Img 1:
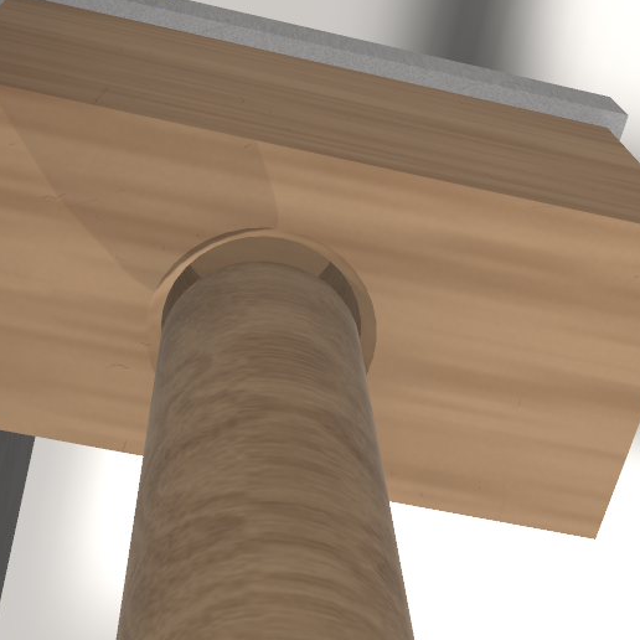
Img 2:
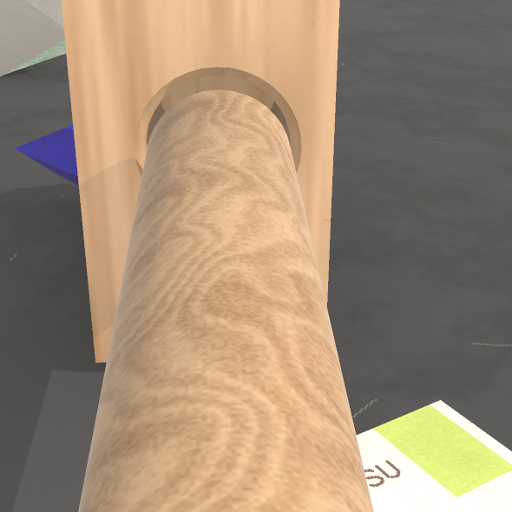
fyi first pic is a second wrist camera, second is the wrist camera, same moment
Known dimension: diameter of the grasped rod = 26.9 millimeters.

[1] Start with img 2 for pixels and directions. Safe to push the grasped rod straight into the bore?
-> Yes. It's lined up and straight, so slide it straight in.
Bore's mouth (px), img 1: (261, 335)
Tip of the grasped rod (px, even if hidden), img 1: (260, 347)
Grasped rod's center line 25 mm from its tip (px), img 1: (261, 440)
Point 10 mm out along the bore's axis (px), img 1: (262, 368)
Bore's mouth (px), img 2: (218, 149)
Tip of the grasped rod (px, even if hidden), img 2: (219, 156)
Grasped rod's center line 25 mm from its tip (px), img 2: (220, 210)
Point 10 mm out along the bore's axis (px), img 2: (218, 168)
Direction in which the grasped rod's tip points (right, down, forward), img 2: [-0.04, -0.45, 0.89]
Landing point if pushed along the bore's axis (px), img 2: (218, 150)
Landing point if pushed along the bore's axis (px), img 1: (259, 336)
